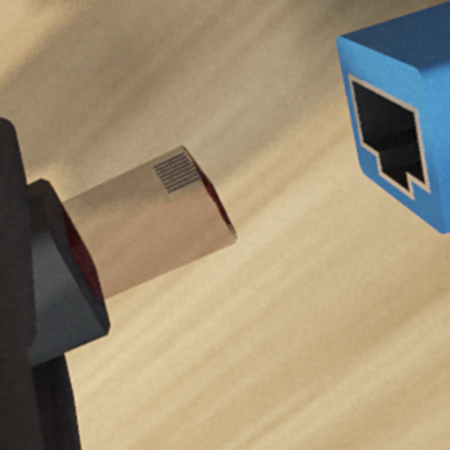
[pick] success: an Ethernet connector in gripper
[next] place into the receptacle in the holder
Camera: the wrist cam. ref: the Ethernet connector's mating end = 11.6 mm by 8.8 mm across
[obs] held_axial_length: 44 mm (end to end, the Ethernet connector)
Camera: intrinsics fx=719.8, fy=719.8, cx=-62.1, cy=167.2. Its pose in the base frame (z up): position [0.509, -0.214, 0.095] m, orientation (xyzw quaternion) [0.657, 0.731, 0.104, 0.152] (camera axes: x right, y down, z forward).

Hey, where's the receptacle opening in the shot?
(386, 128)

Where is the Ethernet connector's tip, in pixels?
(210, 188)

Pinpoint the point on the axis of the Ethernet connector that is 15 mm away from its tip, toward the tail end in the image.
(77, 249)

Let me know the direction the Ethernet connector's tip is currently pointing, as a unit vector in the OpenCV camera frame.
[0.86, -0.44, -0.24]

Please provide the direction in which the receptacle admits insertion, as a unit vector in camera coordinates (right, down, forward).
[0.93, -0.30, -0.20]

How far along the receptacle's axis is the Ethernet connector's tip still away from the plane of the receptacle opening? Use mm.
16.9 mm

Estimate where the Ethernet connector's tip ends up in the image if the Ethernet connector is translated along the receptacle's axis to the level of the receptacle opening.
(383, 139)

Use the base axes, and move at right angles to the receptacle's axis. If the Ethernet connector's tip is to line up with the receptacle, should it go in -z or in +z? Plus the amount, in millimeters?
1.1 mm +z

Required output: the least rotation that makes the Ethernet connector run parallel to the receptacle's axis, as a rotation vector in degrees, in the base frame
[0, 0, -10]

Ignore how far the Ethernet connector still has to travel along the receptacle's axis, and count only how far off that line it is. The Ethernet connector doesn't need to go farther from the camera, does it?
No, it doesn't.

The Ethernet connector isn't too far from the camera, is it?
Yes, it is.

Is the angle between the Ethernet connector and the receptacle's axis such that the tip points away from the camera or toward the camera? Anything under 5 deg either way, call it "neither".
neither

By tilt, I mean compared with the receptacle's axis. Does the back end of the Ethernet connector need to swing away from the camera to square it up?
No

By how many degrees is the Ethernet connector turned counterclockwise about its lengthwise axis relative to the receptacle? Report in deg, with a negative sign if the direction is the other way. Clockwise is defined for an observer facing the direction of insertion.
0

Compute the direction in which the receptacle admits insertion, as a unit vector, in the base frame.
[-0.43, 0.90, 0.00]

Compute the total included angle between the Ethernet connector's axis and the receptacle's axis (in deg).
10
